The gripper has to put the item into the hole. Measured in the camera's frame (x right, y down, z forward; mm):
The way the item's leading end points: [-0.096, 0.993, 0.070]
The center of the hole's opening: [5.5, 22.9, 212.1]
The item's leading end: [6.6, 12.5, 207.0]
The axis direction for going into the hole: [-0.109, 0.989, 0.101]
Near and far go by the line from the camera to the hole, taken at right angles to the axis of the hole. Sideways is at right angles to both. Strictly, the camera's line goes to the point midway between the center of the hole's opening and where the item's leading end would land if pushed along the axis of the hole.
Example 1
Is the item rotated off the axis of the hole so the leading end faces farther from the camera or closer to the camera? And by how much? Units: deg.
Closer, 1.7°

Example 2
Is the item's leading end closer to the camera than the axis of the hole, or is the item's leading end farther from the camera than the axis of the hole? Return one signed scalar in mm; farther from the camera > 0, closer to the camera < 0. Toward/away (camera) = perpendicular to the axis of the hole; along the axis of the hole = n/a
-4.0

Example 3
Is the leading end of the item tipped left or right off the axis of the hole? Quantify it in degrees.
Right, 0.8°
